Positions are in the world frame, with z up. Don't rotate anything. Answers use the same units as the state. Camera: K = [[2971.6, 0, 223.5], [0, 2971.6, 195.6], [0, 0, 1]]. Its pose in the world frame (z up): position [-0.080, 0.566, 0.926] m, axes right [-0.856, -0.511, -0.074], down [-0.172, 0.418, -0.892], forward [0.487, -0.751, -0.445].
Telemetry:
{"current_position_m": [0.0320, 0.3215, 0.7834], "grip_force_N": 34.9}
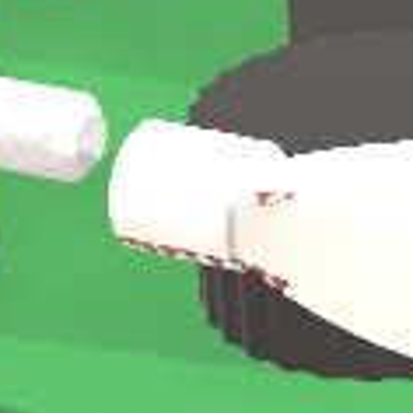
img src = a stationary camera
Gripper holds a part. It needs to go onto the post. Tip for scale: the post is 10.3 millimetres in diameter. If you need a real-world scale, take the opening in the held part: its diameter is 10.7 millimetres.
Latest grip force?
34.9 N
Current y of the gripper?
0.3215 m
